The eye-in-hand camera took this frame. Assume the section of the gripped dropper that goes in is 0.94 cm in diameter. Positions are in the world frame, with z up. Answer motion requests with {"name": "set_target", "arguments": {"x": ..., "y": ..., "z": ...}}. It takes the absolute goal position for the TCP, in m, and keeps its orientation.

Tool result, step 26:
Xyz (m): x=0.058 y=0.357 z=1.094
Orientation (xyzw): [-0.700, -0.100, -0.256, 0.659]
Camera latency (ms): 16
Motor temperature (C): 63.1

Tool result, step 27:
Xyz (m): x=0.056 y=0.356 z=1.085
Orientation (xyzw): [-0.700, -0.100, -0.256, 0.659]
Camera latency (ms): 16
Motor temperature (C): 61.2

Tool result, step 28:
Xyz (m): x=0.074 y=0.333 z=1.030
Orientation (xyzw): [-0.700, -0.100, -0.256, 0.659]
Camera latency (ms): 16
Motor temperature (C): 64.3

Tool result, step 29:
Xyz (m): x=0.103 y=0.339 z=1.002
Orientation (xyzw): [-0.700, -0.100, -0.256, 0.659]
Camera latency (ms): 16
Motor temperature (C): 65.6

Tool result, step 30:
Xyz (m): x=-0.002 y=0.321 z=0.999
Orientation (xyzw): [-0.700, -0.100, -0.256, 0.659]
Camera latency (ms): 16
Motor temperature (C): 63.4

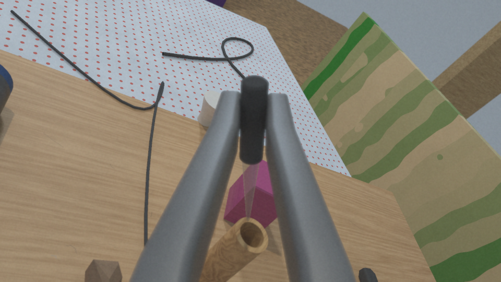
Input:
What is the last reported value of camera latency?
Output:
16 ms

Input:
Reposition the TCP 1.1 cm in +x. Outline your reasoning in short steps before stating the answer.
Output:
Now at x=-0.002 y=0.321 z=0.999
Move by x=0.011 y=0.000 z=0.000
x: -0.002 + 0.011 = 0.009
y: 0.321 + 0.000 = 0.321
z: 0.999 + 0.000 = 0.999
So: {"name": "set_target", "arguments": {"x": 0.009, "y": 0.321, "z": 0.999}}
